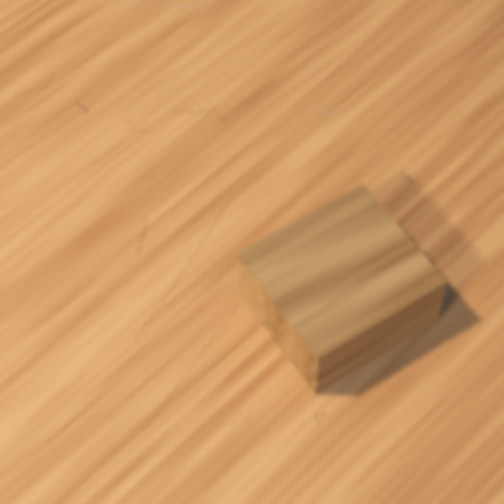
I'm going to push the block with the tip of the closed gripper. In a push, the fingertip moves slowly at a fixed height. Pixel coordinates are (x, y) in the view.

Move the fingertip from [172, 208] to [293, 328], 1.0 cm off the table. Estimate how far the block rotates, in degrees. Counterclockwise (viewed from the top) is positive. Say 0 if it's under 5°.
48
